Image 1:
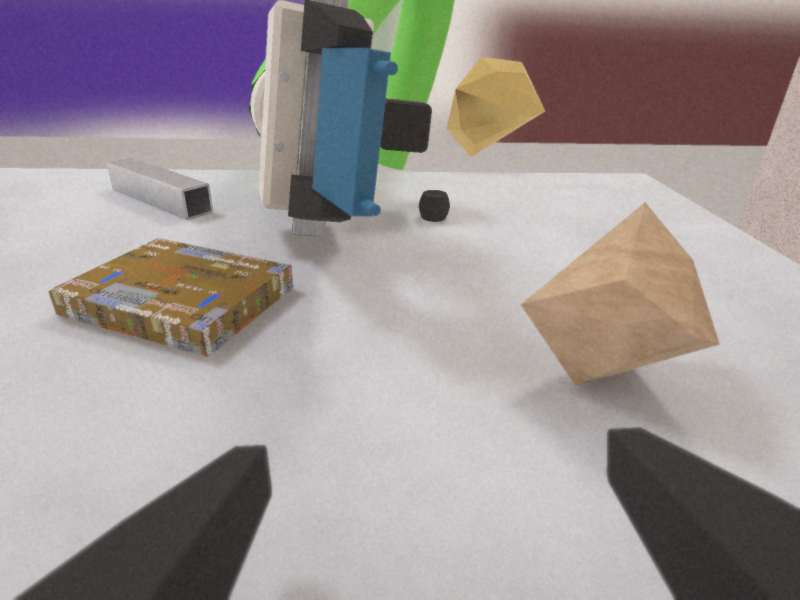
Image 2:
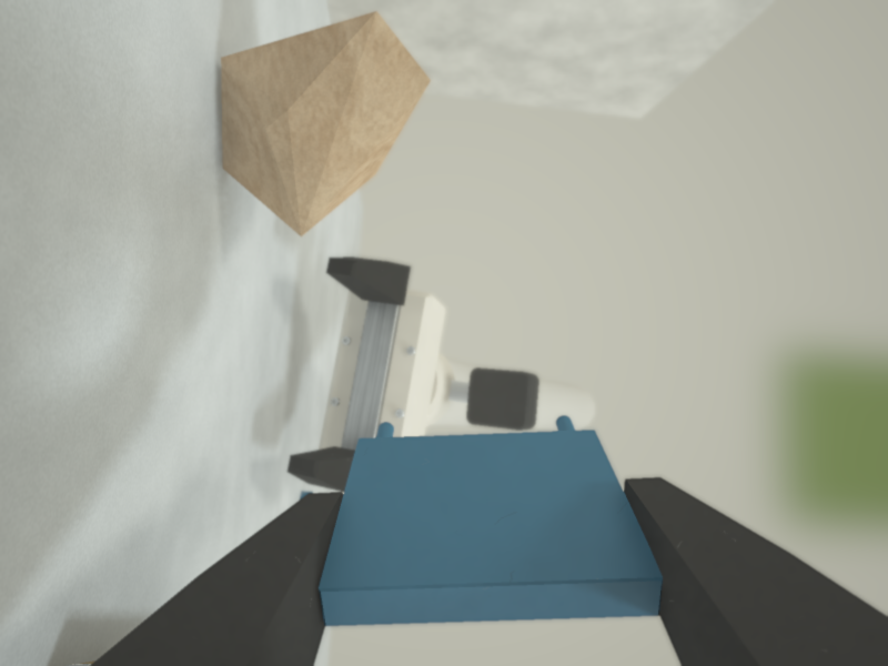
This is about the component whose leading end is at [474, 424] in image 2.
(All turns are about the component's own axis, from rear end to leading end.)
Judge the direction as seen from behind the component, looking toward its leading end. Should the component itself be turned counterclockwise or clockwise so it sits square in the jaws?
Counterclockwise
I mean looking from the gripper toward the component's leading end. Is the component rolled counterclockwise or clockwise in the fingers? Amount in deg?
2° clockwise
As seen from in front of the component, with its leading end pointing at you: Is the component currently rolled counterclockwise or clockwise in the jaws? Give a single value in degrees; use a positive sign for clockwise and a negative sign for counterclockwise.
-2
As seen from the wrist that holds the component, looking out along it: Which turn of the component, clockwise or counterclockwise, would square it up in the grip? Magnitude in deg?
2° counterclockwise
